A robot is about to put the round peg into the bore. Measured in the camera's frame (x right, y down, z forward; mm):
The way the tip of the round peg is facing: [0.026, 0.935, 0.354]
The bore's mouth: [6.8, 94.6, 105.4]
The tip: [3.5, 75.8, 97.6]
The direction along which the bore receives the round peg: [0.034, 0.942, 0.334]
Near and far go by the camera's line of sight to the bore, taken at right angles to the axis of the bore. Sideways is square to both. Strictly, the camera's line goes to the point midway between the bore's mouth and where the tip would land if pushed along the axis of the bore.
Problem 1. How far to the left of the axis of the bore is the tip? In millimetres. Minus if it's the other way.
2.6
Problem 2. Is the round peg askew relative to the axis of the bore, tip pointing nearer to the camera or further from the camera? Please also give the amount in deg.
1.2° further
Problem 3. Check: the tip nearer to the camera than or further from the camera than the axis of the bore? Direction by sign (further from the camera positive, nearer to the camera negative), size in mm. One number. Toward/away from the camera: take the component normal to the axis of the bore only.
-1.1
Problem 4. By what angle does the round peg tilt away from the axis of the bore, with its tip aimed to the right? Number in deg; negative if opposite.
-0.5
